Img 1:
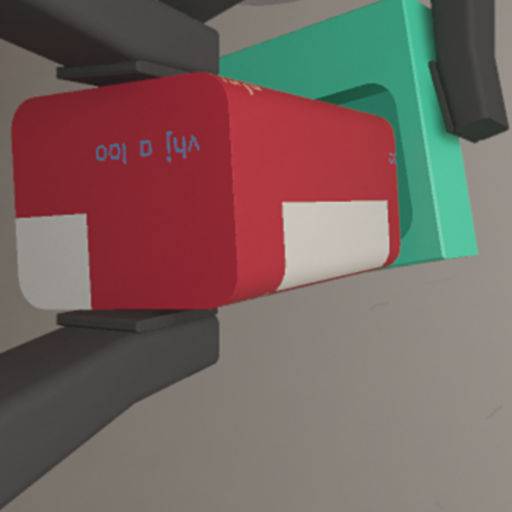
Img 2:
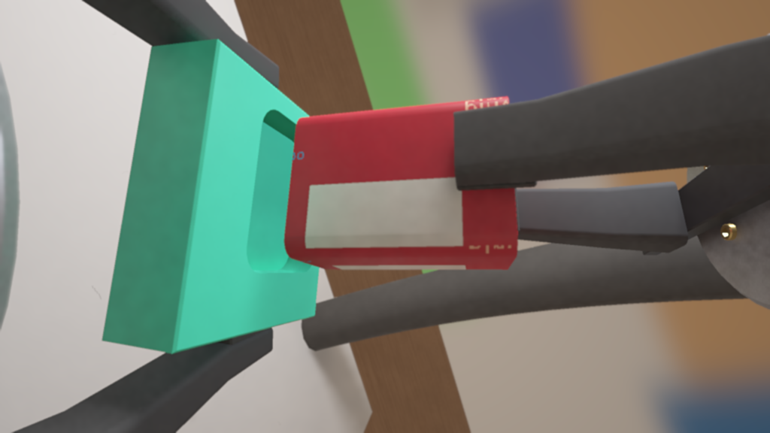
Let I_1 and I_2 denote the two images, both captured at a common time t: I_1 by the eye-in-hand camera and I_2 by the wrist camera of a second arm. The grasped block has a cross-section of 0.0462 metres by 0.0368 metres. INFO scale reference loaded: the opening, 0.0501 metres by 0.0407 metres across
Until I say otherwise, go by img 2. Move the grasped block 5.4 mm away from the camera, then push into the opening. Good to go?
Not yet. That move goes the wrong way. Tilt the grasped block's tail end 4° down in the image and 3° towards the camera, pivoting on its leading end. Roll it 7° counterclockwise, as seen from its tail end. Shift the grasped block 5.4 mm towards the camera. Then push it straight in.
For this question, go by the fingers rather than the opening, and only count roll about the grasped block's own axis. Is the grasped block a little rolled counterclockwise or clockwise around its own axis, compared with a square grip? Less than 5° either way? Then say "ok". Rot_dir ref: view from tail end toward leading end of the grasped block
ok
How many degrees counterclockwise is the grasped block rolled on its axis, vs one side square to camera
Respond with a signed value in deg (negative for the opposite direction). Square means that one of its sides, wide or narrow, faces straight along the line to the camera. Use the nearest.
-19
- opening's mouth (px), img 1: (319, 177)
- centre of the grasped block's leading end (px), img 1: (312, 196)
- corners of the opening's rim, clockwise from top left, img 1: (234, 123), (391, 76), (417, 240), (253, 269)
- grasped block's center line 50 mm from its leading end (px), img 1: (173, 196)
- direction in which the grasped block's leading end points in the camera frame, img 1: [0.36, -0.01, 0.93]
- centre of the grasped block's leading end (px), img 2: (315, 198)
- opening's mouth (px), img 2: (292, 198)
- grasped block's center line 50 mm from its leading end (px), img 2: (462, 191)
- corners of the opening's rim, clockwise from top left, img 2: (264, 100), (325, 146), (313, 272), (243, 273)
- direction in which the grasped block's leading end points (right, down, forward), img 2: [-0.97, 0.03, 0.22]
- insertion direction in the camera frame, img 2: [-0.96, -0.04, 0.28]
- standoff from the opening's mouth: 5.9 mm
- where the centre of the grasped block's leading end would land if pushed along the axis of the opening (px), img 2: (300, 197)
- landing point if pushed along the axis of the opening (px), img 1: (325, 196)
